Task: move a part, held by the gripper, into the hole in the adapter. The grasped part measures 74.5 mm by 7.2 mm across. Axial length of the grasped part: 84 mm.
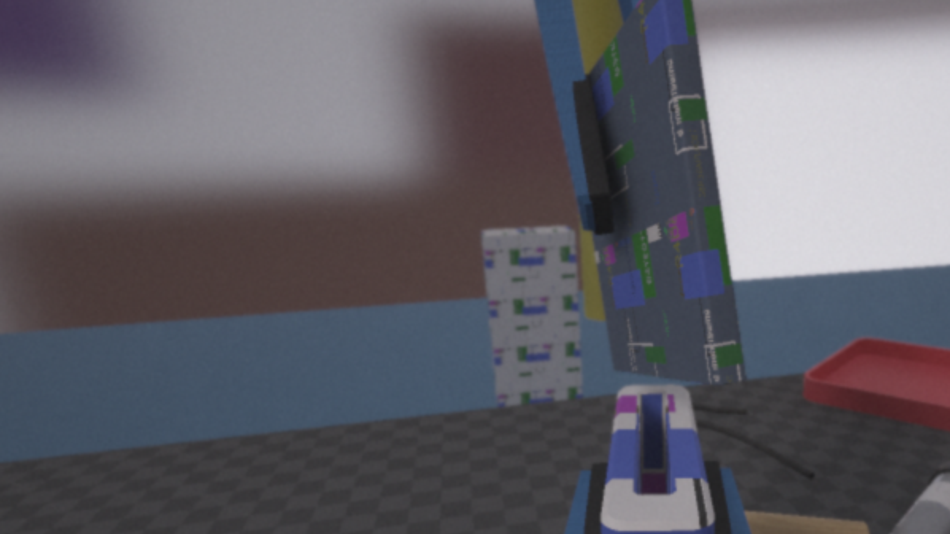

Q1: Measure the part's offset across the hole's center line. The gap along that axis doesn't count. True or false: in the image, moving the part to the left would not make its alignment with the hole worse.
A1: True

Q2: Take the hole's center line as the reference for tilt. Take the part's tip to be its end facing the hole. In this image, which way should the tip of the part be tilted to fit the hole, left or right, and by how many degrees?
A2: Left, 8 degrees

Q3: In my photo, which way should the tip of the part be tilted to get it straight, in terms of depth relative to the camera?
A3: Away from the camera

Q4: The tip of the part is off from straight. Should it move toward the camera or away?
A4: away
